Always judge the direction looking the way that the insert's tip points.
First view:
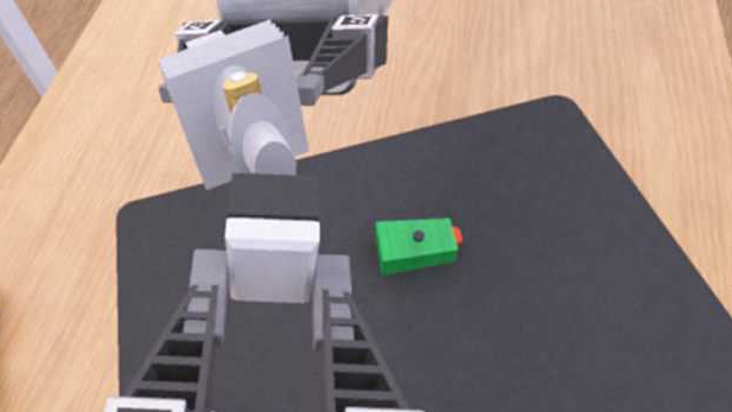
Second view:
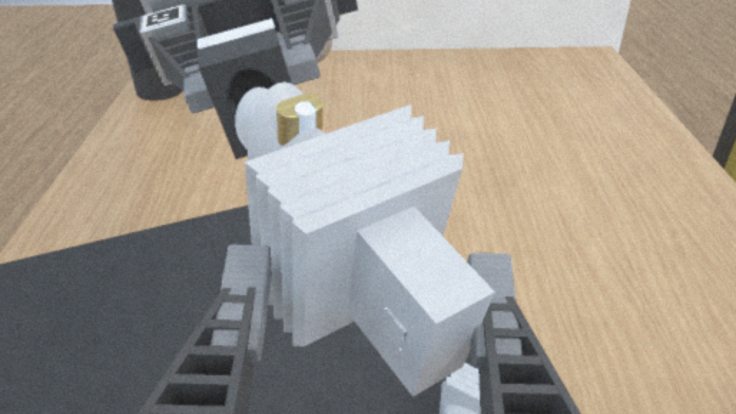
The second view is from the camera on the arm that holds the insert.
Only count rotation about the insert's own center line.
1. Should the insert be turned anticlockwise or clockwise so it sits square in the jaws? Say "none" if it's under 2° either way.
anticlockwise
